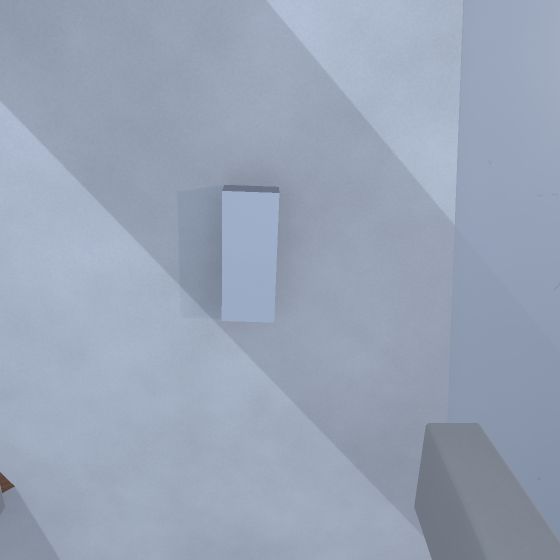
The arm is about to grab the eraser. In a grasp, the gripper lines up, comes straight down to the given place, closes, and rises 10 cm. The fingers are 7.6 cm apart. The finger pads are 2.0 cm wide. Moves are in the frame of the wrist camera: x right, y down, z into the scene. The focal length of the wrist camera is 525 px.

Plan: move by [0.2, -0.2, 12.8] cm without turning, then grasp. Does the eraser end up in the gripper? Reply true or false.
false

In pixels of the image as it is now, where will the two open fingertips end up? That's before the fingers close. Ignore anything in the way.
[164, 354] and [343, 355]

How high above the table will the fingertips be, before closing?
0.3 cm

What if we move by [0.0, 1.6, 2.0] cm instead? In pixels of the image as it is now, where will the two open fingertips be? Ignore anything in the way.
[45, 506] and [395, 506]
